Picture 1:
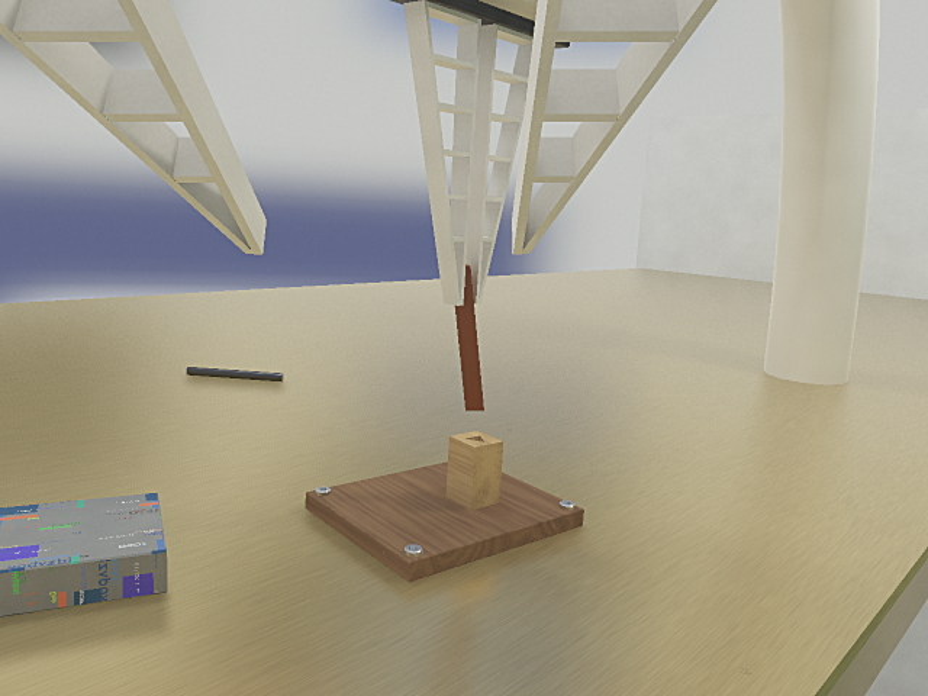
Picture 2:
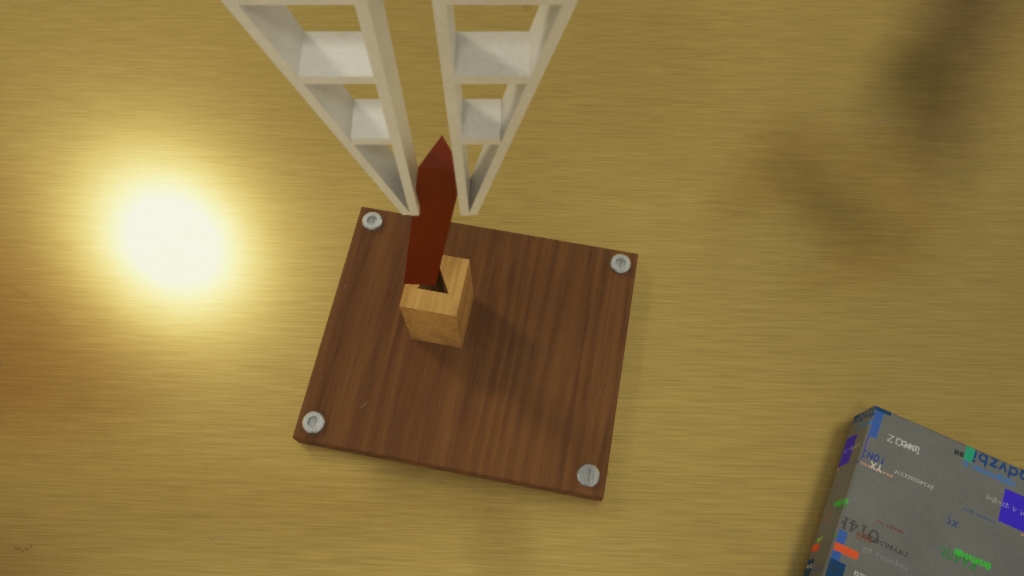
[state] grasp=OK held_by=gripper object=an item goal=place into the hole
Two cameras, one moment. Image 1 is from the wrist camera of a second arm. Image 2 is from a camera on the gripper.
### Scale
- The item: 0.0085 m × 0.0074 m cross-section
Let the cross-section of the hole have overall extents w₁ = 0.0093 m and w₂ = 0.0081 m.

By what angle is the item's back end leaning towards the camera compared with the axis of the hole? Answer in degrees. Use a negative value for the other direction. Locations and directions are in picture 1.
6

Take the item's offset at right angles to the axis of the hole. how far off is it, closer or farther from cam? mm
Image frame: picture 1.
farther, 4.3 mm

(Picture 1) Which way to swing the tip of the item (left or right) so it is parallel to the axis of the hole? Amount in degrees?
left, 8 degrees

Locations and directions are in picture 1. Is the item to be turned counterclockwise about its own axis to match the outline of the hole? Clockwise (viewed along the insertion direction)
no

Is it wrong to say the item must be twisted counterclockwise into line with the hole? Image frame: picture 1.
Yes
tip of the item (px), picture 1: x=475, y=408
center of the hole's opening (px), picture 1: x=476, y=438
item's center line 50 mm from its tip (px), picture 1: x=465, y=300
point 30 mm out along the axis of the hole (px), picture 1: x=480, y=372
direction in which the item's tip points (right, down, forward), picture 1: [0.10, 0.96, 0.27]
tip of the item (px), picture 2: x=420, y=276
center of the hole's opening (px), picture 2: x=434, y=282
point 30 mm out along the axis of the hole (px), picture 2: x=423, y=235
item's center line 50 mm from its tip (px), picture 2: x=434, y=193
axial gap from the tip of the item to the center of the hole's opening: 12.4 mm
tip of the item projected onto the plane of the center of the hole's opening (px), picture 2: x=424, y=293
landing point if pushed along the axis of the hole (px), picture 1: x=474, y=435
